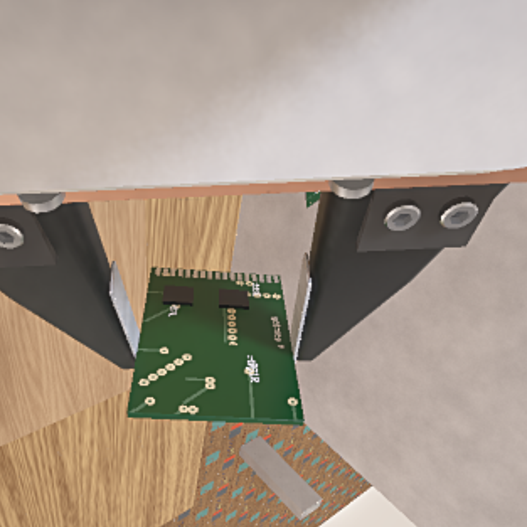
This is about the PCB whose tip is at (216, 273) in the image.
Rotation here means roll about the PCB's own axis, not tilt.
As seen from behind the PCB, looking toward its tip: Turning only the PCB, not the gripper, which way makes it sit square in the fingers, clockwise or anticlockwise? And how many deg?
Anticlockwise, 7°
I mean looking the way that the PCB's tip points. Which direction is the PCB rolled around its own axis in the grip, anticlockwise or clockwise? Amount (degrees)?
Clockwise, 7°
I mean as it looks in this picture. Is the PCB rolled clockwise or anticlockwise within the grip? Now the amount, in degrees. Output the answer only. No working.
Clockwise, 7°
